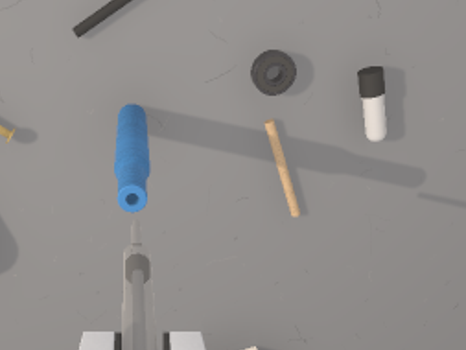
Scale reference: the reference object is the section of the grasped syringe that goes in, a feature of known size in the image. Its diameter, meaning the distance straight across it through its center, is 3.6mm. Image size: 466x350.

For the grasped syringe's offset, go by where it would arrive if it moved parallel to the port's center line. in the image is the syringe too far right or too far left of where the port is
too far right

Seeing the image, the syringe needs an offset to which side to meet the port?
The left

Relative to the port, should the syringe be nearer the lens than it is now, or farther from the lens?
Nearer

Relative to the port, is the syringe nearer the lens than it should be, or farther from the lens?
Farther

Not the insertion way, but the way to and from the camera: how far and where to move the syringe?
9 mm closer to the camera
